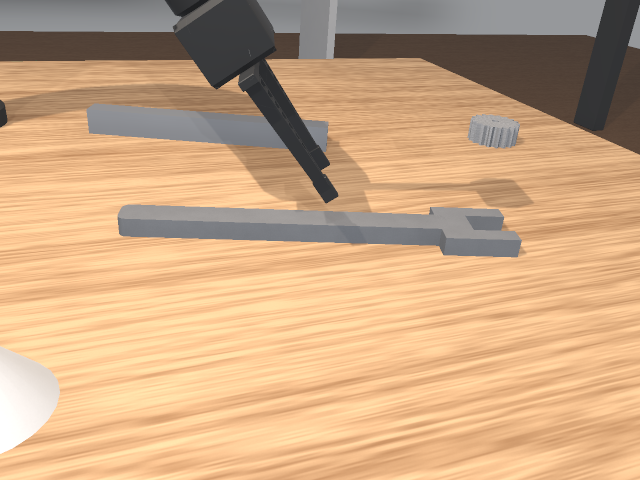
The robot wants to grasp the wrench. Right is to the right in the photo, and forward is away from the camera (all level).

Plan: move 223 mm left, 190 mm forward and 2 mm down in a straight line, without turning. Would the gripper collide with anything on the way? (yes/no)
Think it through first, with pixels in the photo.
Path of the gripper's tip: [327, 181] to [102, 97]
Height above the table: 44 mm to 42 mm
Nothing is in the way.
Answer: no
